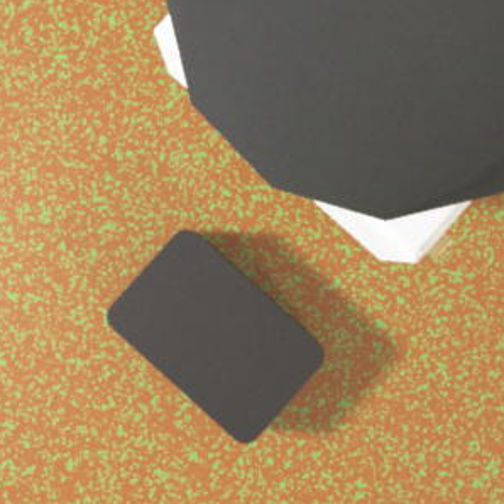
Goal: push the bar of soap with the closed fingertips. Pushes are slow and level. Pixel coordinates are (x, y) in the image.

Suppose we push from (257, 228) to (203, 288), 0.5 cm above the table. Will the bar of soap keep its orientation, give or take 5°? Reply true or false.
false
